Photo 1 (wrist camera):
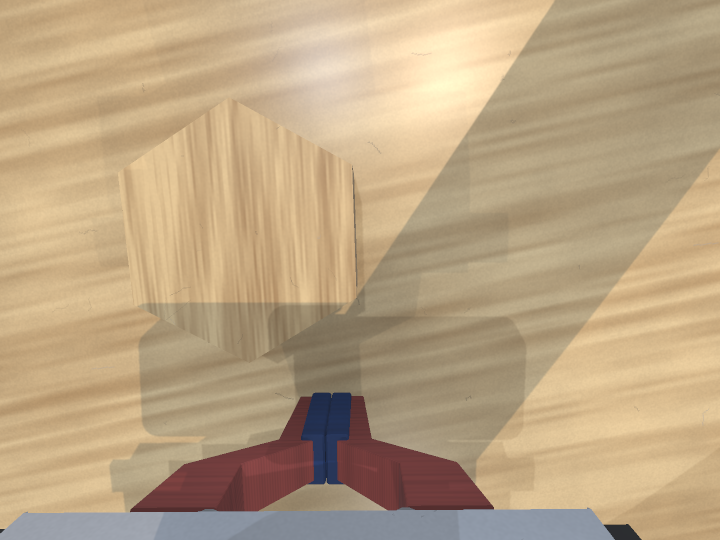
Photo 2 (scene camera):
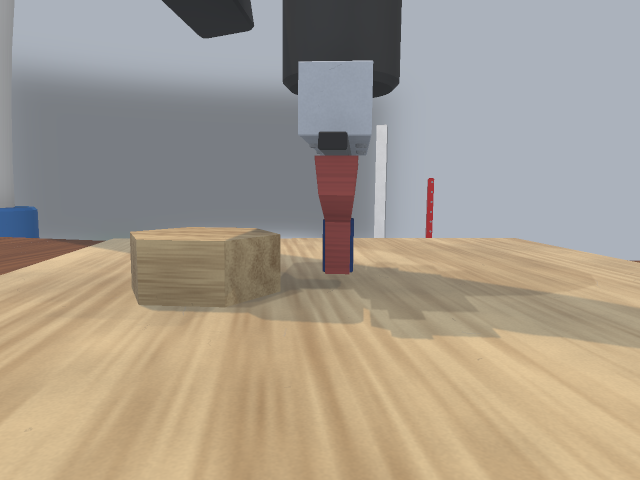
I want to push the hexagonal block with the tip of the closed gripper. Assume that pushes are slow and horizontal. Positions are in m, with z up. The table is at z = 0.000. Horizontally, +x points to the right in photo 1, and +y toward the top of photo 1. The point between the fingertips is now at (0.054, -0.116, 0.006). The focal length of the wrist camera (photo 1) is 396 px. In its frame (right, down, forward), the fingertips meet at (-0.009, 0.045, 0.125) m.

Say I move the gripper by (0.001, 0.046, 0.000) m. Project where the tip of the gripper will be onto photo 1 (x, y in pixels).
(333, 269)

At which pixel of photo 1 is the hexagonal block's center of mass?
(253, 233)

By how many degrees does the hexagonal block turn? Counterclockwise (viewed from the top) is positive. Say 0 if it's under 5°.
15

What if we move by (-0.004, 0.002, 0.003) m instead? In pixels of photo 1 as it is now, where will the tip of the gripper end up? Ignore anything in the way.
(319, 412)
